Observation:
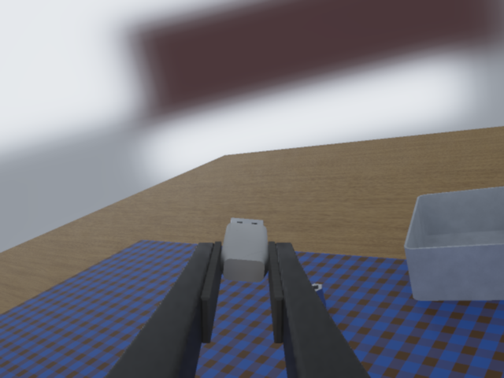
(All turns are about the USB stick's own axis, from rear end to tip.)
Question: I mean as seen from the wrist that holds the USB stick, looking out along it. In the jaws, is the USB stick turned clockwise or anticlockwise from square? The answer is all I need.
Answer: Clockwise
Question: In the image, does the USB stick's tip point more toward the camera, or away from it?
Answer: Away
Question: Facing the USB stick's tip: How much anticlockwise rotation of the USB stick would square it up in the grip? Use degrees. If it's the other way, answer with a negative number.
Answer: -5
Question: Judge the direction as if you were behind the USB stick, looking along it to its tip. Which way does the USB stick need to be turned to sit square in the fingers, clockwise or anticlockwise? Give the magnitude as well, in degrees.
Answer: Anticlockwise, 5°
